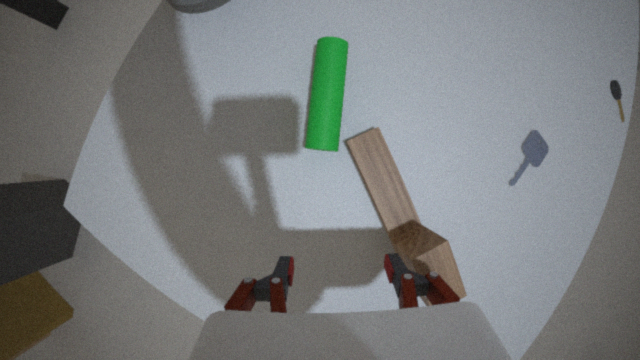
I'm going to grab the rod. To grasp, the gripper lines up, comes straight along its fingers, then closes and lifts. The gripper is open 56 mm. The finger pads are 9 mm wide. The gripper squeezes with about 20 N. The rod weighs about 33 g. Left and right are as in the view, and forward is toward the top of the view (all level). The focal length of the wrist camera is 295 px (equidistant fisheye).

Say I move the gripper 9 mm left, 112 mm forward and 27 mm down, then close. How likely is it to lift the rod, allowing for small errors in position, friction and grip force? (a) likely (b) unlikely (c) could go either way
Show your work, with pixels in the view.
Open fingertips: (284, 91) and (364, 89)
Their height above the table: 22 mm
Way in: clear.
The fingers overlap it by 3 mm from their tips.
They meet a corner or a slope.
That's too steep for friction to hold.
Answer: b

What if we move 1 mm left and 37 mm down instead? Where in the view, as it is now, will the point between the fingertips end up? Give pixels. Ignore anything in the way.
(334, 245)

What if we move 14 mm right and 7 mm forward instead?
(361, 251)

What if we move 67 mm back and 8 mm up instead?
(337, 357)

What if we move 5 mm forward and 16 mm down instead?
(338, 246)
